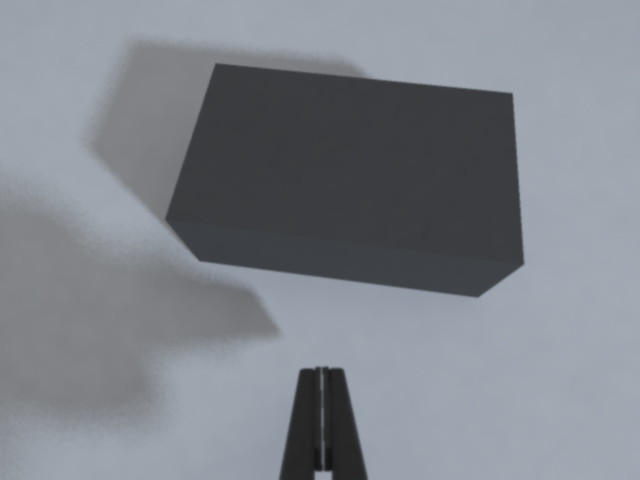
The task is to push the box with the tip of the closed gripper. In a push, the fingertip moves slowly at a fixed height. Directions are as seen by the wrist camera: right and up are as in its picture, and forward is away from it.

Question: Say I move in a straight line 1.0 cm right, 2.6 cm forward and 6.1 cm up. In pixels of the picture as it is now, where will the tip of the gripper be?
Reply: [350, 171]

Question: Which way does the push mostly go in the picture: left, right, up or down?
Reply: up

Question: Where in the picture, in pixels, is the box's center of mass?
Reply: [347, 181]

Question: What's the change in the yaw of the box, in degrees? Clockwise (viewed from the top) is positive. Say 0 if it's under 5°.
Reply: 0

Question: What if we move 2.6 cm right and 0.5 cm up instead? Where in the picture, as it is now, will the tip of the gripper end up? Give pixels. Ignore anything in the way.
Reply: [414, 360]
